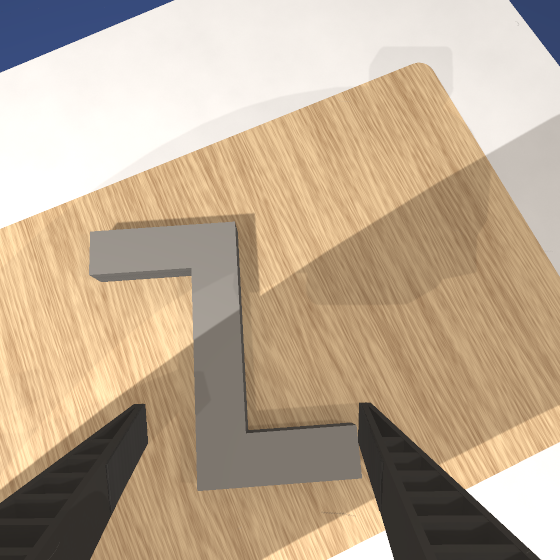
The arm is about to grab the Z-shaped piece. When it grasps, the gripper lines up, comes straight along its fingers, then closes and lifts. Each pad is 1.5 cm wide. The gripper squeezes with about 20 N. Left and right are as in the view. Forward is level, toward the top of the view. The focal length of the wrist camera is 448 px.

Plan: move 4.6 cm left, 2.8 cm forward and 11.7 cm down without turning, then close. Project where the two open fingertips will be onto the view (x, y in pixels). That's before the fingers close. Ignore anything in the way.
[131, 360] and [250, 359]

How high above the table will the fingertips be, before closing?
0.9 cm

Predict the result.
It's held firmly, and lifts cleanly.

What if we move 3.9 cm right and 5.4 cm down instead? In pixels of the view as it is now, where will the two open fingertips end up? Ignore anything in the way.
[266, 414] and [424, 413]

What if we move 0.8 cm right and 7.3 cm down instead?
[205, 412] and [350, 411]

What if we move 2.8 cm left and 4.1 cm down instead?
[110, 416] and [278, 414]
